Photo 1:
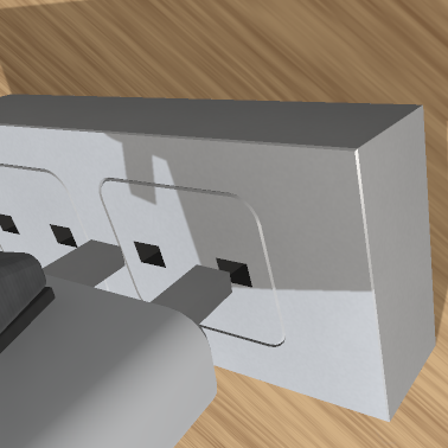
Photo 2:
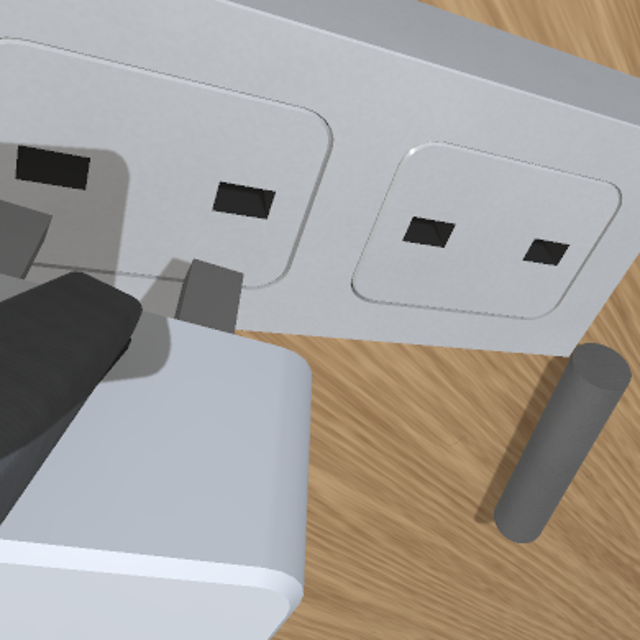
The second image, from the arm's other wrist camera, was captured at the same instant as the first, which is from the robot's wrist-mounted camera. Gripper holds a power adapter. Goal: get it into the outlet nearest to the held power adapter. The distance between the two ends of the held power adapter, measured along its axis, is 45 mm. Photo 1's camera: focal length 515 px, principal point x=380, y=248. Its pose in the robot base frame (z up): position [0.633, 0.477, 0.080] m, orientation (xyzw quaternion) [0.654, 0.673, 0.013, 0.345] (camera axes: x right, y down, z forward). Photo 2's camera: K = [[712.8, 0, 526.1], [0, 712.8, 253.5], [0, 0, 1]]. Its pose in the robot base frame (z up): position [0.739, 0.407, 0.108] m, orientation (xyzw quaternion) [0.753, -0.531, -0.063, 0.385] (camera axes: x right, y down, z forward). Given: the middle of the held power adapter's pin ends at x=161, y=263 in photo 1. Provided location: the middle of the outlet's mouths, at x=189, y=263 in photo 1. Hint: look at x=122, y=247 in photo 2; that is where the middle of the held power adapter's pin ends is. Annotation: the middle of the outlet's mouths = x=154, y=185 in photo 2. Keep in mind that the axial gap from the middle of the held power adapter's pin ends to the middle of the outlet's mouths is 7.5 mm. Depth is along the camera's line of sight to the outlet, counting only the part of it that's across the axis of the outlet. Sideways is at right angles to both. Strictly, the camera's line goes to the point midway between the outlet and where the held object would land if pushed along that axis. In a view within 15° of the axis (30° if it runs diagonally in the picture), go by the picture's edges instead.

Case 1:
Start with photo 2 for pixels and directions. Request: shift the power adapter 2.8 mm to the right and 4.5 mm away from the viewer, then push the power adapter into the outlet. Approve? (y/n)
No. That move goes the wrong way. Tilt the power adapter's back end 8° to the right, pivoting on its tip. Turn it 7° anticlockwise, as seen from its back end. Move the power adapter 2.8 mm to the right and 4.5 mm toward the viewer. Then slide it straight in.
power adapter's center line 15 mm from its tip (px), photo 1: x=93, y=313
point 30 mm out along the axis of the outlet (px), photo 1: x=40, y=363
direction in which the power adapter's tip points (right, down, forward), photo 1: [0.33, -0.48, 0.82]
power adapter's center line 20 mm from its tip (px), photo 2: x=77, y=369
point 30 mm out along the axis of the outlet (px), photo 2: x=139, y=360
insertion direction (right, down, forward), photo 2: [-0.31, -0.65, 0.70]
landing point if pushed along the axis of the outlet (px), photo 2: x=127, y=210
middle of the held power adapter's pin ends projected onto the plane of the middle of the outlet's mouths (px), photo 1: x=192, y=243
